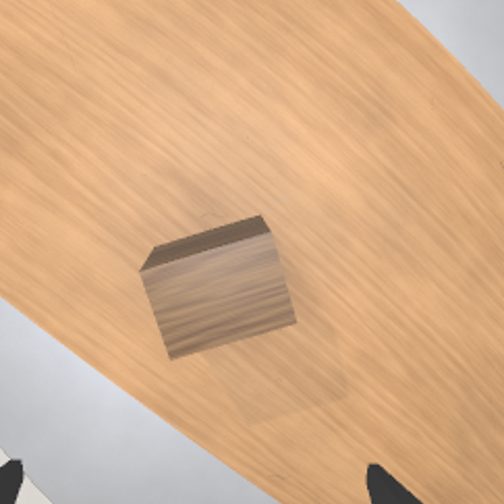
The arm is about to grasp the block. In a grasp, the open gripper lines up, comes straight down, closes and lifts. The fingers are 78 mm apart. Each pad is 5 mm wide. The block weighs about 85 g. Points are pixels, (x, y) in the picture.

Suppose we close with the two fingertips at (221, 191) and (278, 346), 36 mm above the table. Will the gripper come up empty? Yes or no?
No
